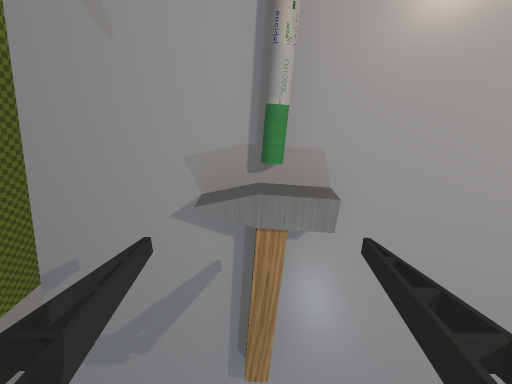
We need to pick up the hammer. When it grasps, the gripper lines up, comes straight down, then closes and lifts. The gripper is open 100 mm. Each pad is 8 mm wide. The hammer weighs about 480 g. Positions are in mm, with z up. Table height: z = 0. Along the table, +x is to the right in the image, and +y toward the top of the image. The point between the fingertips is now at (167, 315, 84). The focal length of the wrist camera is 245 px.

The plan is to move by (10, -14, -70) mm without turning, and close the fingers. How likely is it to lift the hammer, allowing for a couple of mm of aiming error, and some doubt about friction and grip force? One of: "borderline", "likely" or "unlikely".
likely

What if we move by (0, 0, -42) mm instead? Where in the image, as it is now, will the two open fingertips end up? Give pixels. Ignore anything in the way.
(178, 208) and (335, 209)

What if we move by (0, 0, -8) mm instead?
(158, 236) and (355, 236)

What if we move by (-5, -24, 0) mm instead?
(149, 285) and (345, 286)
